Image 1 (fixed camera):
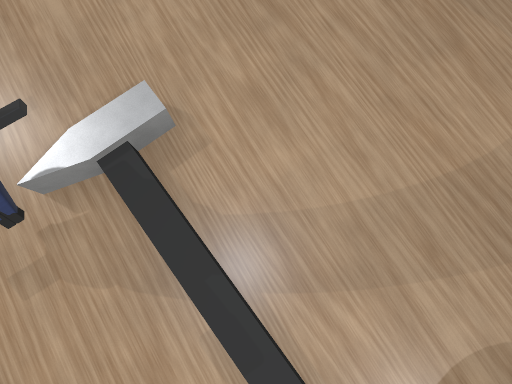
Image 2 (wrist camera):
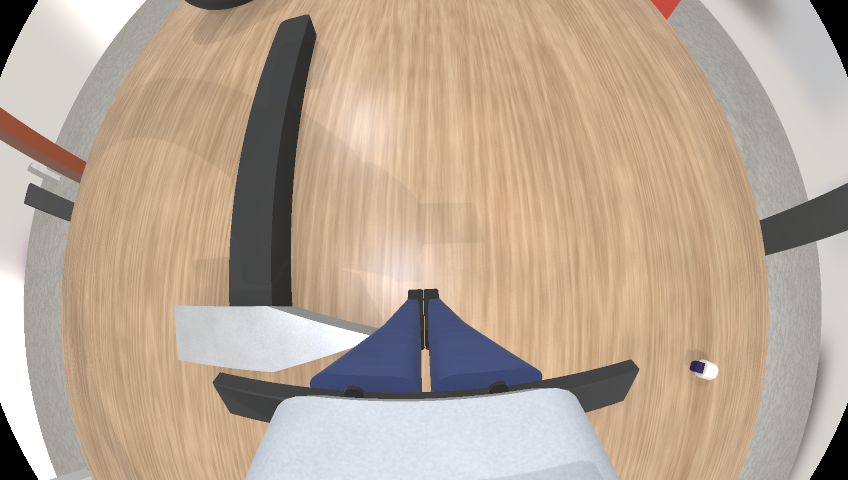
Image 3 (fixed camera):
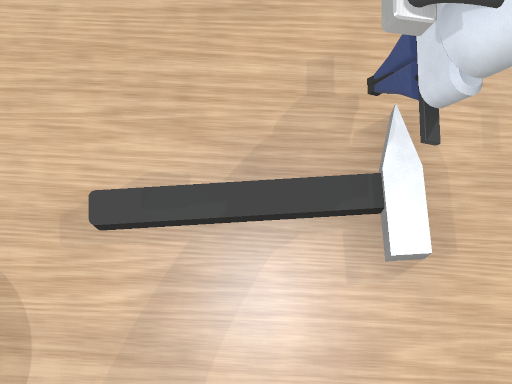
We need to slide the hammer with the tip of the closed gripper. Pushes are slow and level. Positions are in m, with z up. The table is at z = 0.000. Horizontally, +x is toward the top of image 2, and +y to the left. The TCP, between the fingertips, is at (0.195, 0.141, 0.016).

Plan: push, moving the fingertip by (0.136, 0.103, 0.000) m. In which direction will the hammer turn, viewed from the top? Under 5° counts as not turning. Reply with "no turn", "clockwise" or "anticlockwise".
anticlockwise

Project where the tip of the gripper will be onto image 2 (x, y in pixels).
(274, 86)

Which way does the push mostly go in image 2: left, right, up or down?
up

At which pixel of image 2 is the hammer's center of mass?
(252, 308)

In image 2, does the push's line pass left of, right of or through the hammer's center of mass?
Right of it

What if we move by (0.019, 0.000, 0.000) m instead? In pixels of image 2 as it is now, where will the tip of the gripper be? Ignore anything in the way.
(423, 256)

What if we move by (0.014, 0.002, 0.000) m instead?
(418, 268)

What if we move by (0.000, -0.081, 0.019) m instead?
(603, 289)
